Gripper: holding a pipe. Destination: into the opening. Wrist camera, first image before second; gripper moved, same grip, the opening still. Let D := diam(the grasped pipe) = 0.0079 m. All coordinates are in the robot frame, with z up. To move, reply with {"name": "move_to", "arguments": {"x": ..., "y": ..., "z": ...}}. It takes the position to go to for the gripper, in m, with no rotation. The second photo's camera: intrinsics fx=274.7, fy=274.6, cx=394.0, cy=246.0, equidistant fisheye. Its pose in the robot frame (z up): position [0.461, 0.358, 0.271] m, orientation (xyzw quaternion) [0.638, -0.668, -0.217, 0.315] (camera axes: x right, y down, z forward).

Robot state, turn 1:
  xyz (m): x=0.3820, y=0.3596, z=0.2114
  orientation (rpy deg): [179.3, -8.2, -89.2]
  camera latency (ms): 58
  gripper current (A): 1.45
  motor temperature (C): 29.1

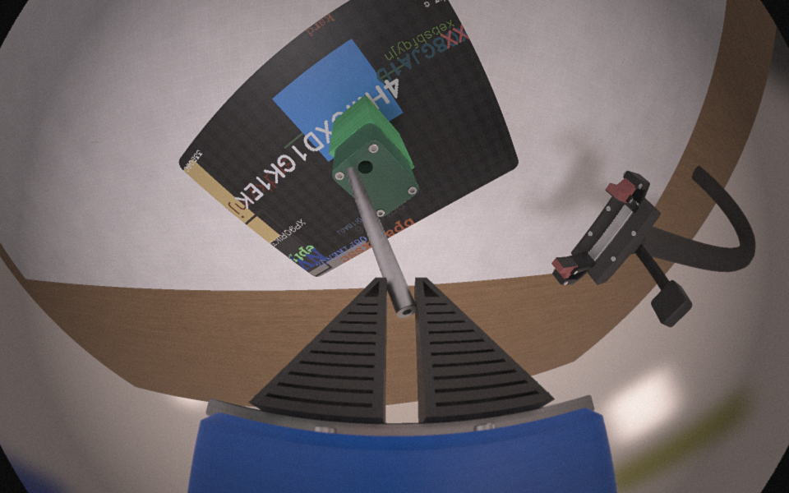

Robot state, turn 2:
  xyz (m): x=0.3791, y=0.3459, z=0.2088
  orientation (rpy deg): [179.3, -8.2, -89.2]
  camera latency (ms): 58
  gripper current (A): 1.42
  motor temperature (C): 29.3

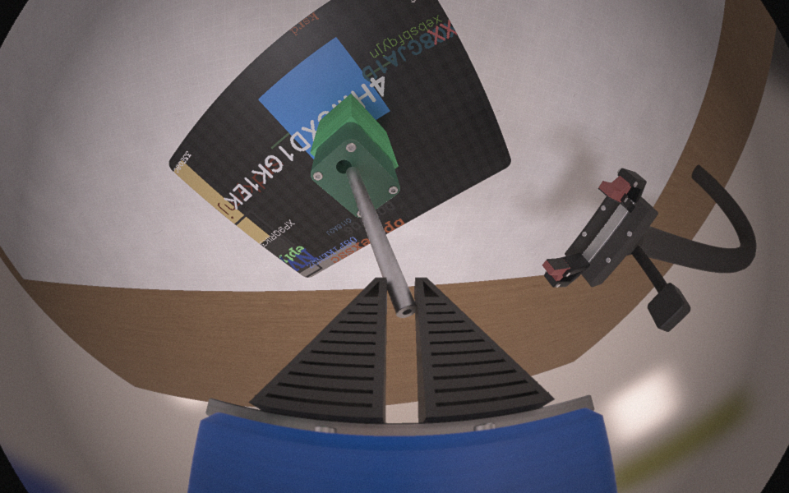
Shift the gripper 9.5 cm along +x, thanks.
{"name": "move_to", "arguments": {"x": 0.4741, "y": 0.3459, "z": 0.2088}}
